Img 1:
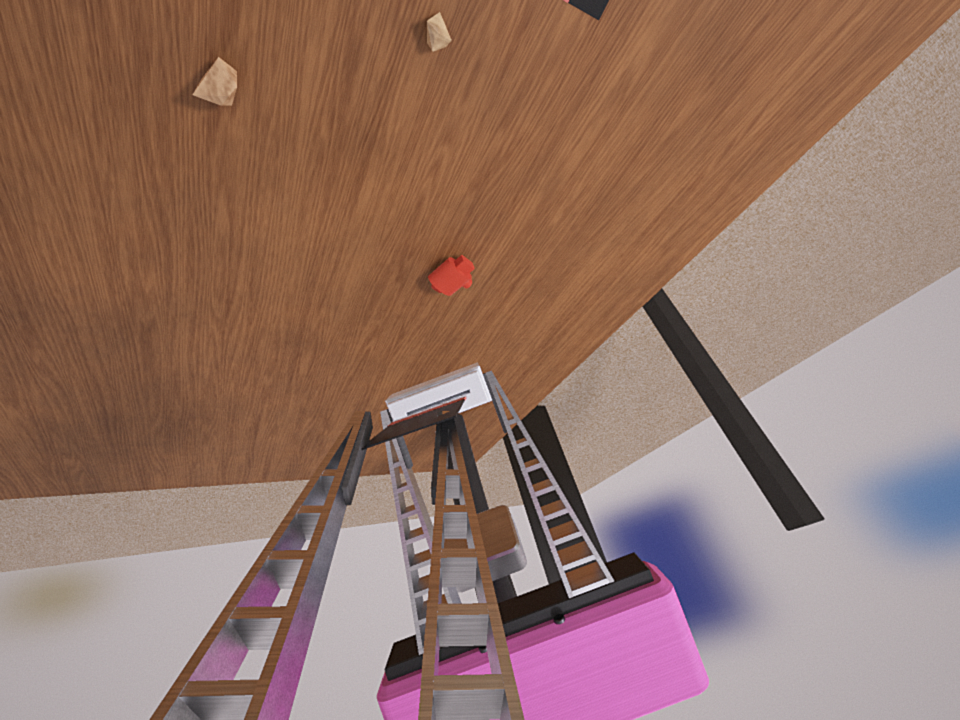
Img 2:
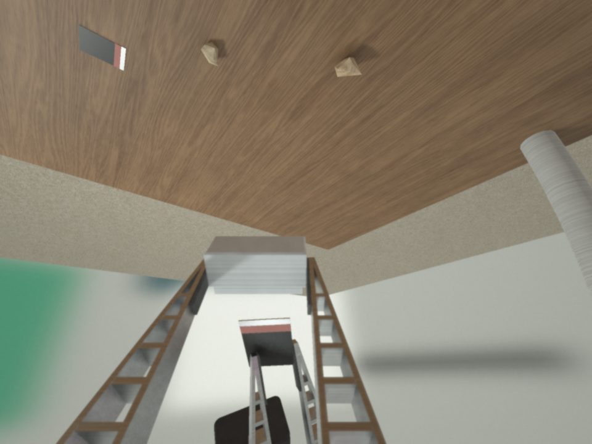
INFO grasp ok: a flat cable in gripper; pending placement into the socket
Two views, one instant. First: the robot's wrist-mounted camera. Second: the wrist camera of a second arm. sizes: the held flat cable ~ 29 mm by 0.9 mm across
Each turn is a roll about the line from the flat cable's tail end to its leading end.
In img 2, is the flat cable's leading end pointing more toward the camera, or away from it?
toward
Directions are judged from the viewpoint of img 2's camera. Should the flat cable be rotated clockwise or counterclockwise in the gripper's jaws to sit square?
counterclockwise
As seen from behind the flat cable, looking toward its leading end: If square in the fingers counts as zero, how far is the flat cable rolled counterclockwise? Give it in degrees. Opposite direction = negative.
+20
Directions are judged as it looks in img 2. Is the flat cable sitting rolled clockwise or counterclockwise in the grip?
clockwise
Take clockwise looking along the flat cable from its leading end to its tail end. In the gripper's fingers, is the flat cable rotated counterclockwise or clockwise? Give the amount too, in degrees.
20° clockwise
